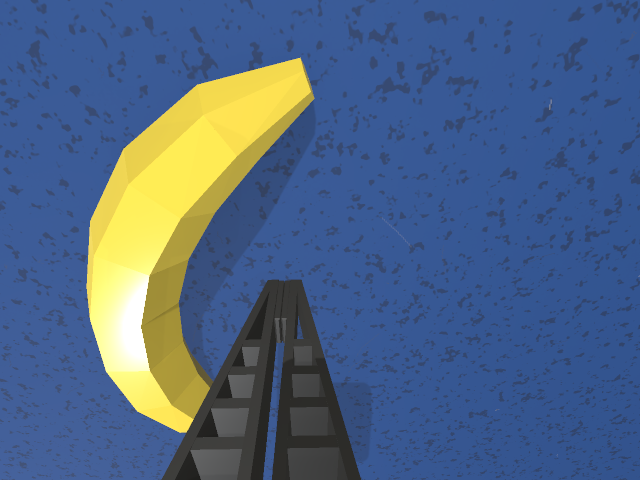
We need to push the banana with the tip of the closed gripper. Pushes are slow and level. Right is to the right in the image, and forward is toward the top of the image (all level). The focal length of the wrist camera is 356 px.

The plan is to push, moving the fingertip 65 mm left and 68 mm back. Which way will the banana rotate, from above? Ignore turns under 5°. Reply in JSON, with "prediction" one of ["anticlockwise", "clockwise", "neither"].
{"prediction": "clockwise"}

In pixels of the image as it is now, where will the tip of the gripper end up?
(145, 413)
